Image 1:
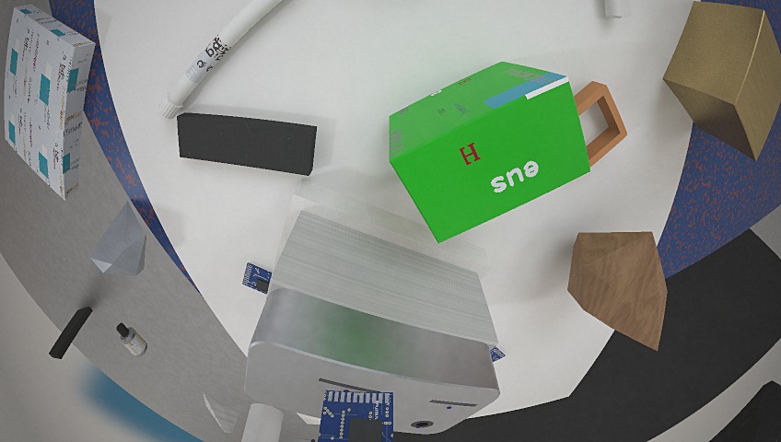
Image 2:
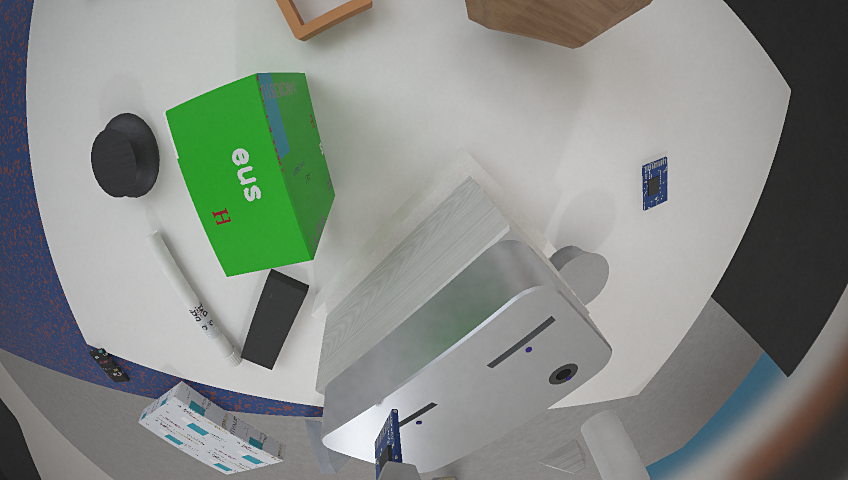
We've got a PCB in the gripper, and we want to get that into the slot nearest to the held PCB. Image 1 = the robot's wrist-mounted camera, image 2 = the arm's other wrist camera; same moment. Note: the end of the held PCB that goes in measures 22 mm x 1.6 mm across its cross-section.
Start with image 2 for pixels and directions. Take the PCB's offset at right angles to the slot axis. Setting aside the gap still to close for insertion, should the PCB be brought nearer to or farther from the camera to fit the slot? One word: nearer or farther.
farther

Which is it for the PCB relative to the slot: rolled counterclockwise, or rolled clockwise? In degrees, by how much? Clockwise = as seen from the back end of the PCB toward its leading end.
26 degrees counterclockwise

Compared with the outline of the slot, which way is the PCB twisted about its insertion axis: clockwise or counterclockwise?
It's twisted counterclockwise.
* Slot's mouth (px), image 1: (349, 386)
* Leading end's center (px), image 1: (359, 392)
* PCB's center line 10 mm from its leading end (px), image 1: (356, 420)
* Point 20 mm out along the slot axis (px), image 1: (345, 437)
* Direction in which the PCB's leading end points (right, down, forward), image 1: [0.01, -0.55, 0.84]
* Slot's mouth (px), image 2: (409, 418)
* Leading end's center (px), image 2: (385, 426)
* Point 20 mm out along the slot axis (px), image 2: (416, 473)
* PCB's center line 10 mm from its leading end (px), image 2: (387, 456)
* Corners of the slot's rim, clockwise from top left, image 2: (384, 430), (431, 402), (437, 404), (390, 432)
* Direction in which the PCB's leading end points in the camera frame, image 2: [-0.12, -0.48, 0.87]
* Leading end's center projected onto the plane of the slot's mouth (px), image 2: (384, 408)
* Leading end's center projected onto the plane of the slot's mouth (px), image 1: (360, 374)
